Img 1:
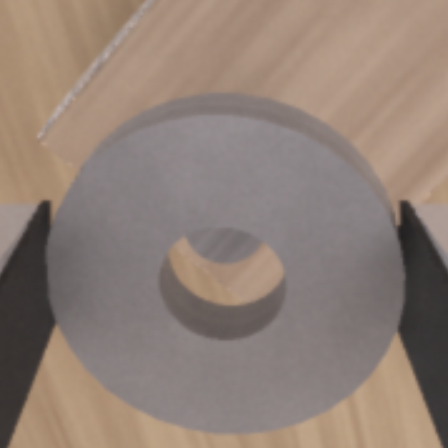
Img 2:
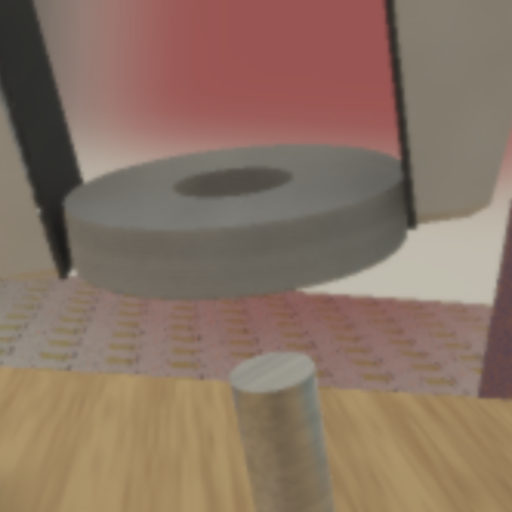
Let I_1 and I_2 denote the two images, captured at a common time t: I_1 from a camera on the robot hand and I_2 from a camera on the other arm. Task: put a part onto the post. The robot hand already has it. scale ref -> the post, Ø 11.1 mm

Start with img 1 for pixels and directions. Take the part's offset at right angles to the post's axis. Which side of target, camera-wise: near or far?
Near.

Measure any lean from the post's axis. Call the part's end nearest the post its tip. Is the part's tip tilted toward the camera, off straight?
Yes.

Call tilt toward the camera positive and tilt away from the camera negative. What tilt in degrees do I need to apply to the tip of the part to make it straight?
-5°

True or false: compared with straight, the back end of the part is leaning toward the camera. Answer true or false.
false

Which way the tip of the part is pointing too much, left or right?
It points too much to the right.
